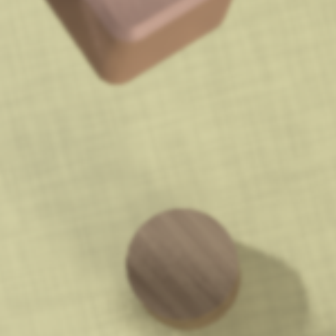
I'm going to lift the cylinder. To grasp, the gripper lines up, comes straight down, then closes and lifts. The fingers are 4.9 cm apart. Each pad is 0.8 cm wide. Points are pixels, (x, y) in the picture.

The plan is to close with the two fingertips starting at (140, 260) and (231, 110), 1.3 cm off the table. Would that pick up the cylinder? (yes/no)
no
